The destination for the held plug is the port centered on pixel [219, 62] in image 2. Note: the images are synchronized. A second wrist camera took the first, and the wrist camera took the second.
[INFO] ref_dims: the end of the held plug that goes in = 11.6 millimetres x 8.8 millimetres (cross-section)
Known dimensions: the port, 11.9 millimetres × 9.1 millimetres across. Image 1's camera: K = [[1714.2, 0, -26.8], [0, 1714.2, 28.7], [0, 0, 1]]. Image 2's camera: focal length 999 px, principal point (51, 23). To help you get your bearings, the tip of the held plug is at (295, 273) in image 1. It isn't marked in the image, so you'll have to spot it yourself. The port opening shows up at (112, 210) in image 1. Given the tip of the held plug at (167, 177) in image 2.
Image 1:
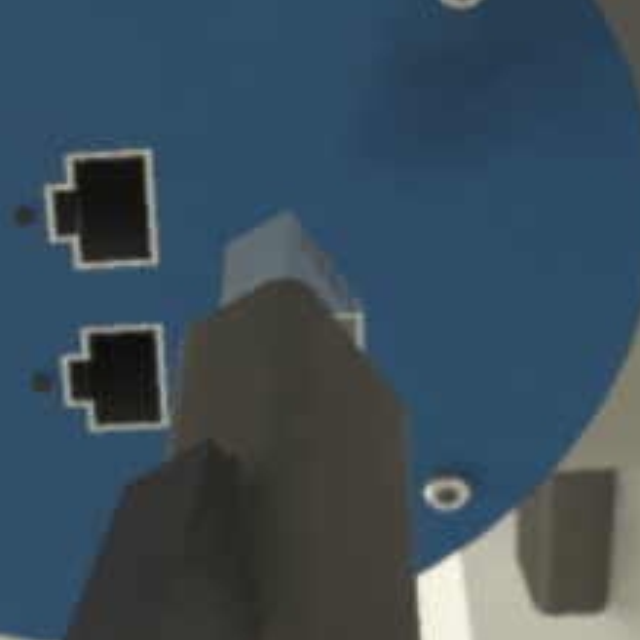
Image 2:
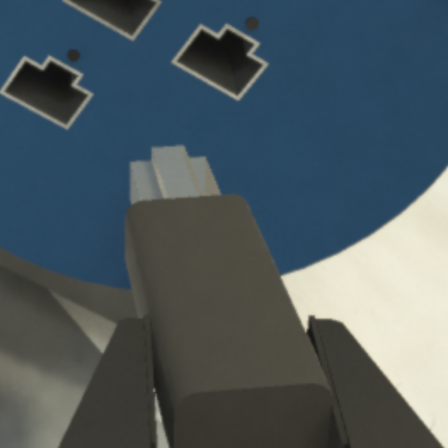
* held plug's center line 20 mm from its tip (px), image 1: (292, 412)
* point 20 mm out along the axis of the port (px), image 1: (118, 338)
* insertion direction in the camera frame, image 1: [0.04, -0.46, 0.89]
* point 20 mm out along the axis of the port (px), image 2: (234, 132)
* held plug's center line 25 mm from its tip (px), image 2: (200, 276)
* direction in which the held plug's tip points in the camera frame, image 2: [-0.07, -0.38, 0.92]
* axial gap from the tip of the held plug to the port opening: 12 mm
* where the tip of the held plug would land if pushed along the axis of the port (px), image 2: (163, 134)
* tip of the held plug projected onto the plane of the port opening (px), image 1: (280, 199)
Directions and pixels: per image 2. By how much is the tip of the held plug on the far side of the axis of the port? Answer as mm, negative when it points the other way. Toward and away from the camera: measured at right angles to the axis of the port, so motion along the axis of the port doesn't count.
12
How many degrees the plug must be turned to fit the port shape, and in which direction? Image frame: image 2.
33° clockwise
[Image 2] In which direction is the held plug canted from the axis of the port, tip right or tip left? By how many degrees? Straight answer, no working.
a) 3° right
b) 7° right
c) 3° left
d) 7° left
d
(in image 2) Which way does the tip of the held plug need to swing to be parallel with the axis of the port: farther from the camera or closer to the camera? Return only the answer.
closer
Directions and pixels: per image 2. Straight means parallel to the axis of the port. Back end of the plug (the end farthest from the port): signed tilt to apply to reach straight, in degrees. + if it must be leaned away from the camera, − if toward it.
4°
